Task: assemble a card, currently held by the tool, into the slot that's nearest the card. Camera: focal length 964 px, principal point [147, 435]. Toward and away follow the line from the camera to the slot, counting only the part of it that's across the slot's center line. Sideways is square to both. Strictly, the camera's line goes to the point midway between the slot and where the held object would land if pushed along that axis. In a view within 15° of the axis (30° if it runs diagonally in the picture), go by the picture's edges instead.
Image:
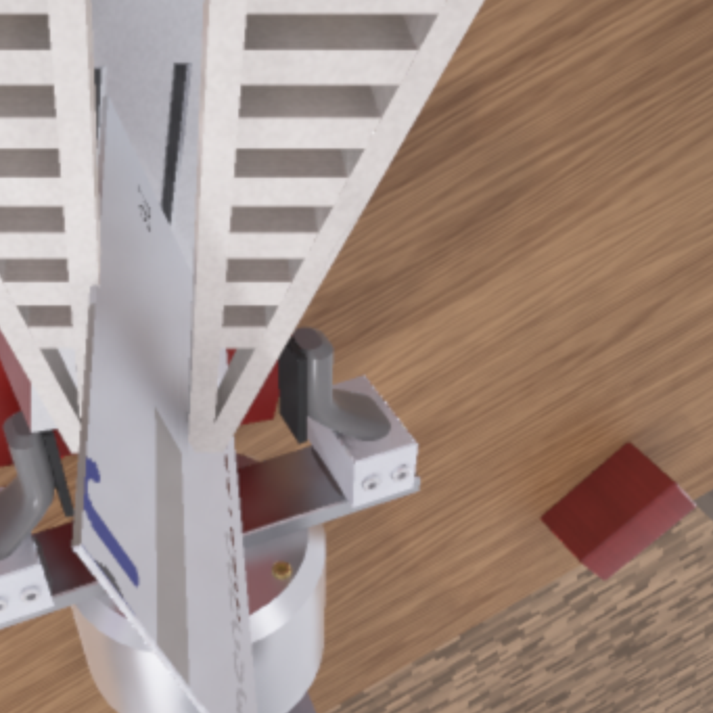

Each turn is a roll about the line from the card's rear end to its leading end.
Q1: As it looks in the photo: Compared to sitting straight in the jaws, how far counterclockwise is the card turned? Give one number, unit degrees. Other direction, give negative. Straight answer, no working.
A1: 22.6
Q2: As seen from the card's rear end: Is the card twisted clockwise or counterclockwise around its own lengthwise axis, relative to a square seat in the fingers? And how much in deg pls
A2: 22.6° counterclockwise
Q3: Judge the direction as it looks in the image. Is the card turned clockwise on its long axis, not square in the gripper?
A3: no
